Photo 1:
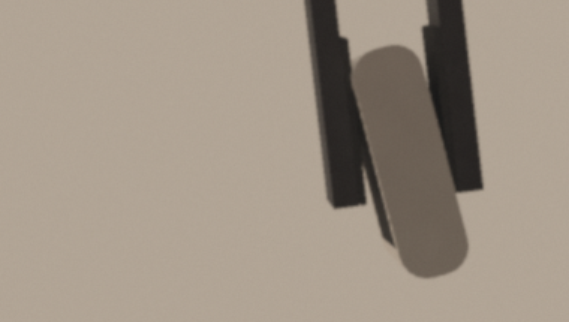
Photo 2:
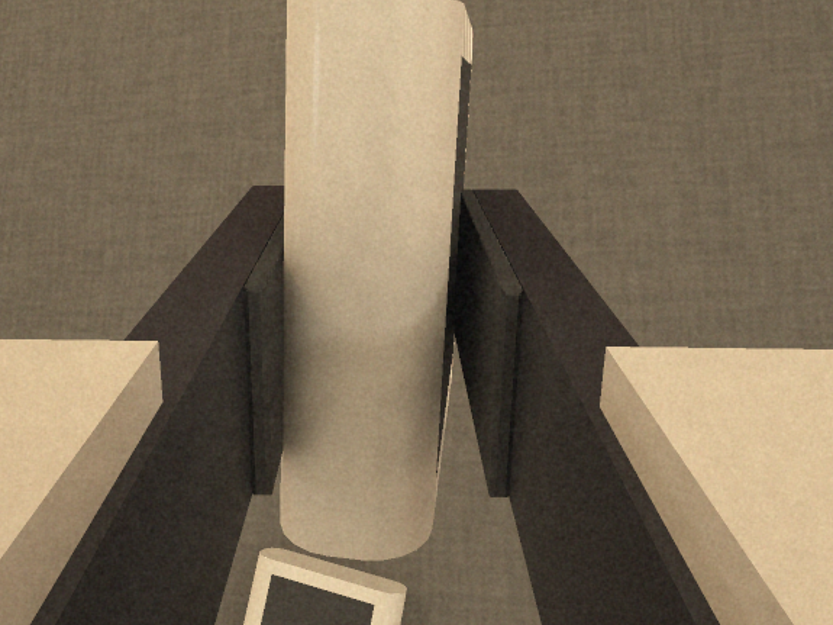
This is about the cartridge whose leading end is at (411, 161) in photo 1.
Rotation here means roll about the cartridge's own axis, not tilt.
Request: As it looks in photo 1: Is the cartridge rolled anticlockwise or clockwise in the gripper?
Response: Anticlockwise
